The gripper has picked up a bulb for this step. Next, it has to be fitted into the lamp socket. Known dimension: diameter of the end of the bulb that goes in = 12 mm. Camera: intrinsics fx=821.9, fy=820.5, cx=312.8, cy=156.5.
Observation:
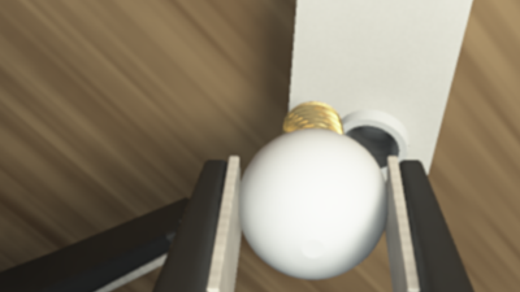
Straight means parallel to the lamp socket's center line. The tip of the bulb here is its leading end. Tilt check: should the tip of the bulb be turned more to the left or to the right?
right

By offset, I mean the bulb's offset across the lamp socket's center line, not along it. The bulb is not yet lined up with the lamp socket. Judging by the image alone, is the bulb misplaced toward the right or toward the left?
Toward the left

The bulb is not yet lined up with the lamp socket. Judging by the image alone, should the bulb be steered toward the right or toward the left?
Toward the right

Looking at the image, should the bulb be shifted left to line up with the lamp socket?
No

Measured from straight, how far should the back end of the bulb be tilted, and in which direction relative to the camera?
16°, away from the camera

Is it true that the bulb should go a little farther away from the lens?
Yes

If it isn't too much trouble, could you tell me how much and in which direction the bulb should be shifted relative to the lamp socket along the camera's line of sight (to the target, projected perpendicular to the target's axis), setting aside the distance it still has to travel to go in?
9.1 mm away from the camera
